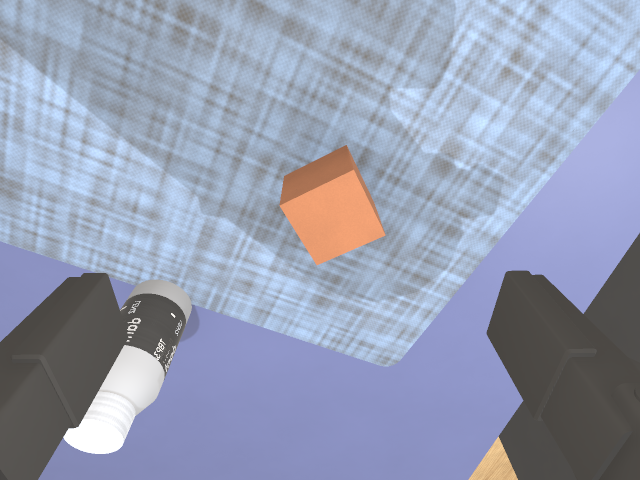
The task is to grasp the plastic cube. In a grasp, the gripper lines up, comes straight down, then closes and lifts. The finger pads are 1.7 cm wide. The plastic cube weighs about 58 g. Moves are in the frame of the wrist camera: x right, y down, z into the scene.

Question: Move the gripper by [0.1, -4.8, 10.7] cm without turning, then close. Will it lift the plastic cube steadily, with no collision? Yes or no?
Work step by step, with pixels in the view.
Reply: Open fingertips: [230, 178] and [403, 179]
Their height above the table: 2.1 cm
Way in: clear.
The fingers overlap it by 1.9 cm from their tips.
Width at the pads: 4.6 cm
Once gripped, the pads press on it about 15° from head-on.
Weight: about 58 g
Center of mass: [331, 203], 1.5 cm horizontally from the middle of where it's gripped
The pads can hold that.
Answer: Yes
